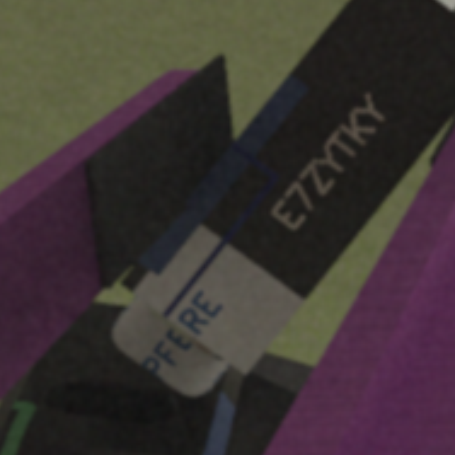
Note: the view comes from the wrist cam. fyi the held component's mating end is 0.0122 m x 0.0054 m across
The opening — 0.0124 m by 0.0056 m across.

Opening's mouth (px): (111,400)
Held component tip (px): (160,359)
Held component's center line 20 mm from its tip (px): (272,220)
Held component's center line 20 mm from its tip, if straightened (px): (200,187)
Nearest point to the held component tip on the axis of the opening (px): (117,375)

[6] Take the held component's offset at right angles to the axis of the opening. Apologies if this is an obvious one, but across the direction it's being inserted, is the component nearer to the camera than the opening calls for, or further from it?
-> further

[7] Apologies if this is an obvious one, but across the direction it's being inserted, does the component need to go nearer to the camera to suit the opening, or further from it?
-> nearer

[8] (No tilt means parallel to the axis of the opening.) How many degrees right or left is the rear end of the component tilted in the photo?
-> 22° right.

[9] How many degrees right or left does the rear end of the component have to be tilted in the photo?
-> 22° left.

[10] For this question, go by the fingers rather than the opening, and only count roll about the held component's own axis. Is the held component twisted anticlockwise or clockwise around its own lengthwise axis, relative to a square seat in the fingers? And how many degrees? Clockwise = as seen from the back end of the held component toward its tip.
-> 2 degrees anticlockwise

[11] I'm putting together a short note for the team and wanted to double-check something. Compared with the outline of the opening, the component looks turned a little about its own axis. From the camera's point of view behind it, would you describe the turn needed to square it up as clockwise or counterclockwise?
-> Counterclockwise
